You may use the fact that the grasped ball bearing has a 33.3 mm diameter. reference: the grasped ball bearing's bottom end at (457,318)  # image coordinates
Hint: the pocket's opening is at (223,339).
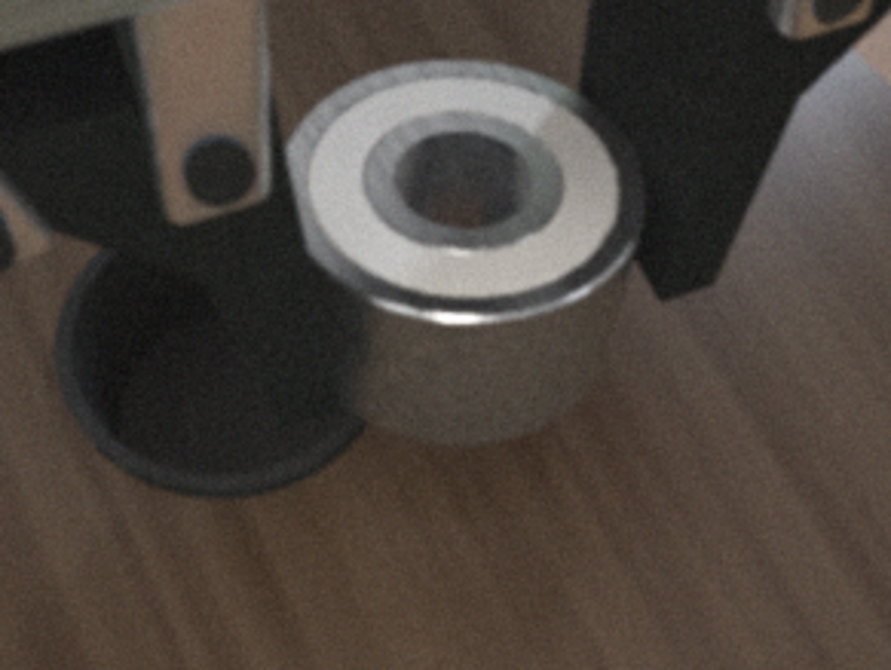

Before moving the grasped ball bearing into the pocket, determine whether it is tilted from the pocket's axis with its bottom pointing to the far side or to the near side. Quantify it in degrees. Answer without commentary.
near side, 8°

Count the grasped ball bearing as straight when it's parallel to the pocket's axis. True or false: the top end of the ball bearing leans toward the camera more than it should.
False

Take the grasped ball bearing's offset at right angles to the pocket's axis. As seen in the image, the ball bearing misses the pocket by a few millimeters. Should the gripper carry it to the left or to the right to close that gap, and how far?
To the left, 26 mm

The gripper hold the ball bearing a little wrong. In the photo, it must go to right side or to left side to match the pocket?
Left side

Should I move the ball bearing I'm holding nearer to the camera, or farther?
I should move it farther.
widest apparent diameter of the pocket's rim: 303 px
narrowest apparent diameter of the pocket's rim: 260 px
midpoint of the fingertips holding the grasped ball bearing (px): (462,269)
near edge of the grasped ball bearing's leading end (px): (483,443)
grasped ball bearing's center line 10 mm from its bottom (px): (461,237)
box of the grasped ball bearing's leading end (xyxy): [300, 207, 610, 444]
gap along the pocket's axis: 6 mm
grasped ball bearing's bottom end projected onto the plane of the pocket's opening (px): (455,350)
